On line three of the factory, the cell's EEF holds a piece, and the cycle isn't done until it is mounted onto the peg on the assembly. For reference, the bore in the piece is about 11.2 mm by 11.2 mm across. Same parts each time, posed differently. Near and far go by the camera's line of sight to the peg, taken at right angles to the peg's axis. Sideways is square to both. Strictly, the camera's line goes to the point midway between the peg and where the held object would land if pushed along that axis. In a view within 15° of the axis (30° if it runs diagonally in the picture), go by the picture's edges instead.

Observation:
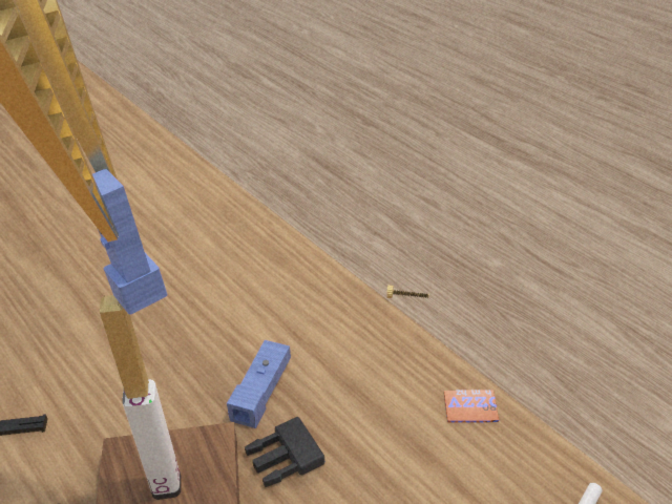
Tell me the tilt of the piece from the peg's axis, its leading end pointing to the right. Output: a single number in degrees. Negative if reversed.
3
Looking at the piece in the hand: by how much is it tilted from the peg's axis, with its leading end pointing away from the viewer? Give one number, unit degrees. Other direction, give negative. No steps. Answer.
-4
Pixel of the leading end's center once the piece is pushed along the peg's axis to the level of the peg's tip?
(141, 297)

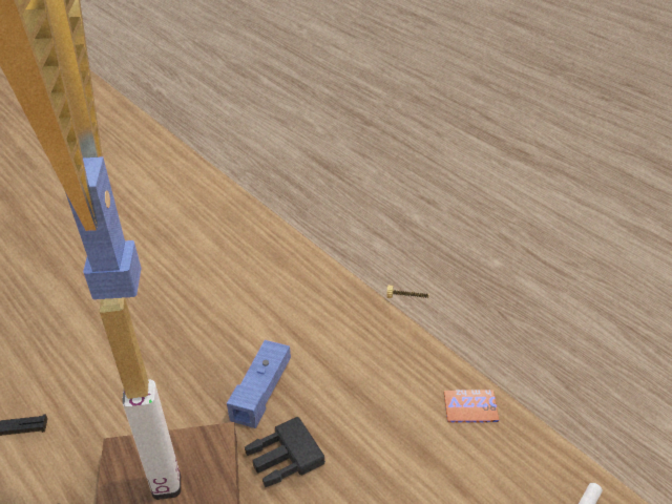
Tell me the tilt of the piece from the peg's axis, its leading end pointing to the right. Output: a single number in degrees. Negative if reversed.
0
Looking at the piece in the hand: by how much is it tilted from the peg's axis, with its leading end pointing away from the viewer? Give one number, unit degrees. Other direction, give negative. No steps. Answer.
2
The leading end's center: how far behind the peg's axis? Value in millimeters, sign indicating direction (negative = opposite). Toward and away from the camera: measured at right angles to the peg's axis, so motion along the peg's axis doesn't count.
-4.3
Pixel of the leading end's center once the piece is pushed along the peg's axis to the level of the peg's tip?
(123, 303)

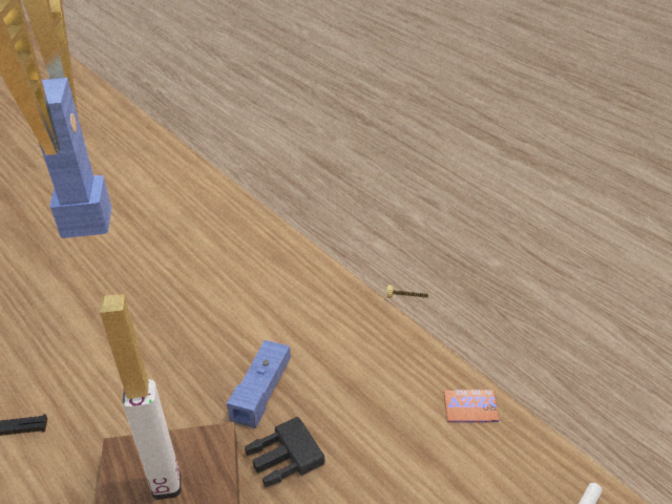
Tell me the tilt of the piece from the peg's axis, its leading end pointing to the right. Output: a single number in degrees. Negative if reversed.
0
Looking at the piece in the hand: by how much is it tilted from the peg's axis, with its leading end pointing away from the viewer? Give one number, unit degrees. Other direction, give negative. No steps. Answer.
0
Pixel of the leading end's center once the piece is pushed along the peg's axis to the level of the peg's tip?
(110, 300)

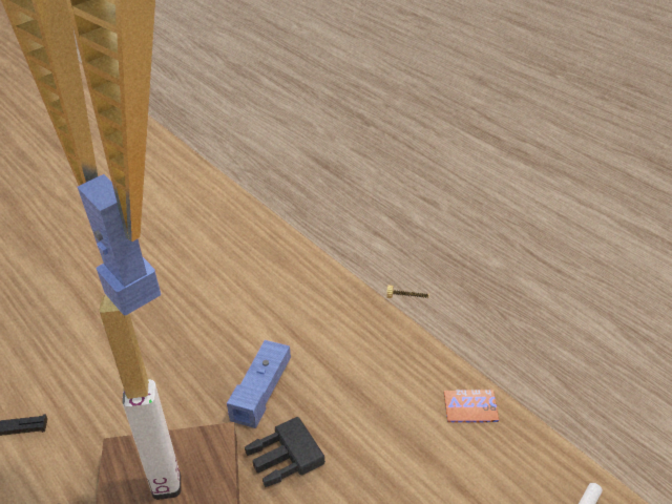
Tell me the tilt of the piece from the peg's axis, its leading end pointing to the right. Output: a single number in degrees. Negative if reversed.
1
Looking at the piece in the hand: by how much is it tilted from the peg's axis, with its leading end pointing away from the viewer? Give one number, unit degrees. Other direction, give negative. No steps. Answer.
5
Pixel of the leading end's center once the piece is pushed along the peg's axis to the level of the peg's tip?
(134, 298)

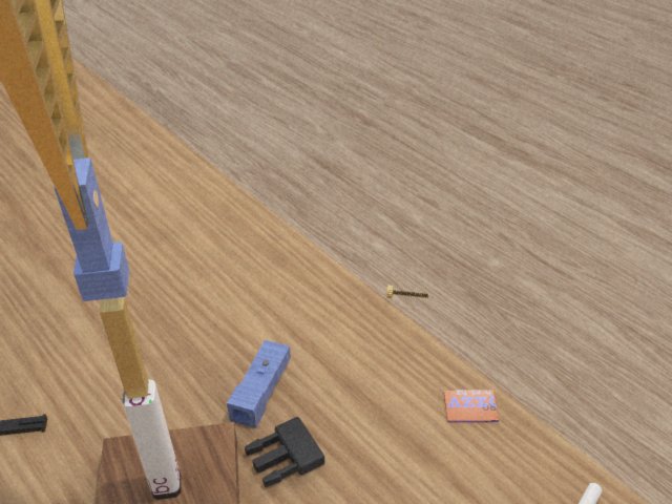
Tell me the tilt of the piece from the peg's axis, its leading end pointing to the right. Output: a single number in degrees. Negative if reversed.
0
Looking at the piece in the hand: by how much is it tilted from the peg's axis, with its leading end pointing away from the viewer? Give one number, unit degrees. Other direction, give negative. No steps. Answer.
0
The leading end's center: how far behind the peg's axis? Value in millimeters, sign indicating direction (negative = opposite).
0.0
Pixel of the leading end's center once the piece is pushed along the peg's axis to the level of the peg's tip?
(111, 300)

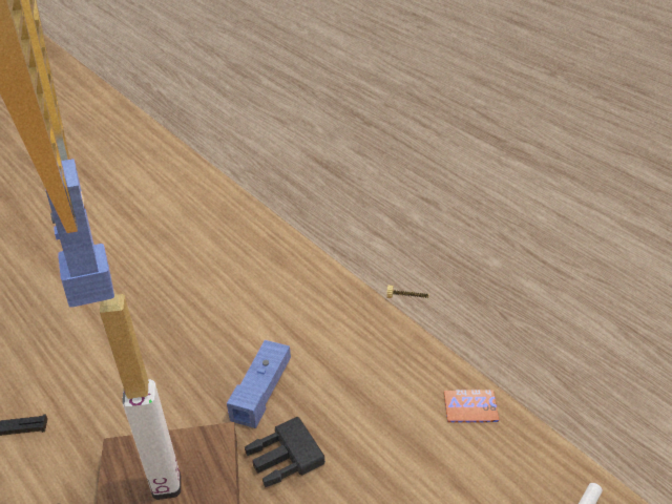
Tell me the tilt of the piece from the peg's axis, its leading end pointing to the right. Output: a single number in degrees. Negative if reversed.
-2
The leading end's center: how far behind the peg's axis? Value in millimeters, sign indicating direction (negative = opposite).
-2.6
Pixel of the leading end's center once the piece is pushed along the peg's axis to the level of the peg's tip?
(96, 308)

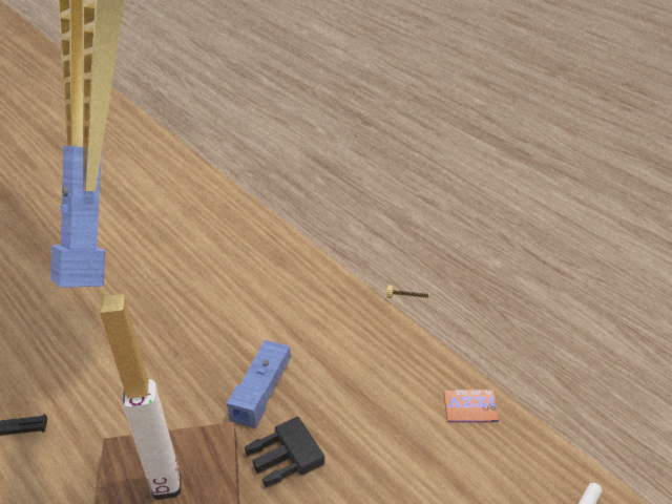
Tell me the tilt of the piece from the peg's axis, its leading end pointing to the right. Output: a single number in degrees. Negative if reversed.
-19
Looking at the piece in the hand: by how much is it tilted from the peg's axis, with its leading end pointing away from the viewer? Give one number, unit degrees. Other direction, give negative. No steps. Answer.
-29
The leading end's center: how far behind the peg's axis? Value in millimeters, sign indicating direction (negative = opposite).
7.6
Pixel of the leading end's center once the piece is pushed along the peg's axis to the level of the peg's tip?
(81, 297)

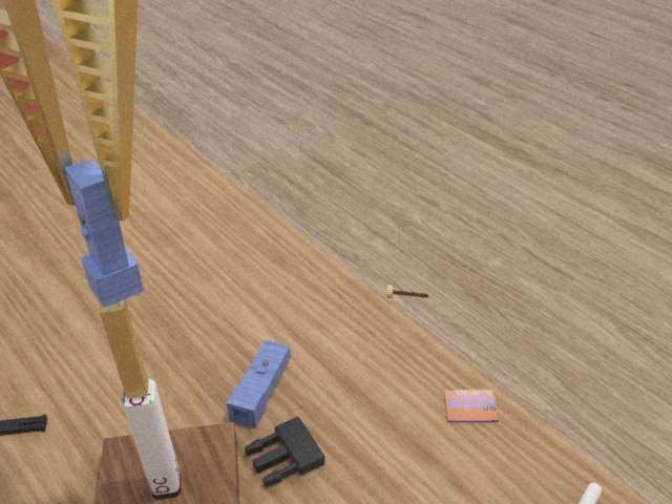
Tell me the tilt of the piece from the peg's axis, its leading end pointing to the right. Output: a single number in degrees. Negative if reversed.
-1
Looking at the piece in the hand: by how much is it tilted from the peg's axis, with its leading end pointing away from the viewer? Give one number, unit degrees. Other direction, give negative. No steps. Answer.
-2
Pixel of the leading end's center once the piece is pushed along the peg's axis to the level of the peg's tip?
(119, 298)
